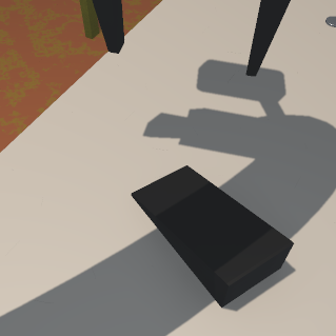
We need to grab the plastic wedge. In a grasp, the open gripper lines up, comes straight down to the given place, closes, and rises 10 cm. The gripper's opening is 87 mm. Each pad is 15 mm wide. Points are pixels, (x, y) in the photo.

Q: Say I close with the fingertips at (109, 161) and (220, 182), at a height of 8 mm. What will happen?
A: A finger catches its edge, and pushes it aside.
